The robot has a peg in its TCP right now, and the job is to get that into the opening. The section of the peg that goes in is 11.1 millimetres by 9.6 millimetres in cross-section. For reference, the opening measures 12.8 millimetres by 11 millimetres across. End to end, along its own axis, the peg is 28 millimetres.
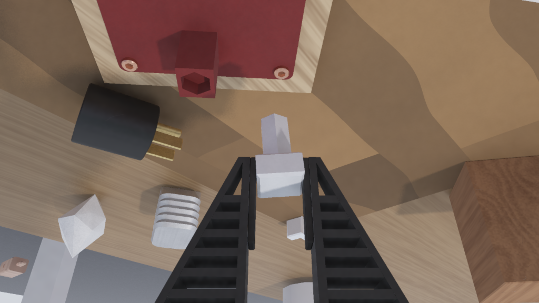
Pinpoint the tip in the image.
(273, 121)
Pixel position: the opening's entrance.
(195, 83)
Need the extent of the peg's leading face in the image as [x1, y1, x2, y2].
[263, 113, 284, 128]
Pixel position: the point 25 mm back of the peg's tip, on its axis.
(279, 178)
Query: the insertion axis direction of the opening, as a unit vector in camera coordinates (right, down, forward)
[0.00, -0.83, 0.55]
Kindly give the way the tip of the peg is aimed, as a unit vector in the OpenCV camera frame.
[-0.07, -0.82, 0.57]
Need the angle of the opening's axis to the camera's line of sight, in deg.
47°
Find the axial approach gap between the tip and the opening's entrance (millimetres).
16 mm
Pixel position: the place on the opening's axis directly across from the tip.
(191, 115)
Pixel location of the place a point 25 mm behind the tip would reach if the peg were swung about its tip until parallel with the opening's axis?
(274, 179)
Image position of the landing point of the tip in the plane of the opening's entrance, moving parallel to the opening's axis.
(273, 90)
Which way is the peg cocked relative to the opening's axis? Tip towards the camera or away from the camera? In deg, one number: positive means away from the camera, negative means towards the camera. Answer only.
2
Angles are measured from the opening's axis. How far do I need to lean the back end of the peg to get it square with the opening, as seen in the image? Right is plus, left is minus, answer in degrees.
-4°
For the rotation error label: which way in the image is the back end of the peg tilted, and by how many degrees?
Right, 4°
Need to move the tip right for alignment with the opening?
No
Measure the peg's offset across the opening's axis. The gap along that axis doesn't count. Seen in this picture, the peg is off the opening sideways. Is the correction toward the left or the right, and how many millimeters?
Toward the left, 31 mm
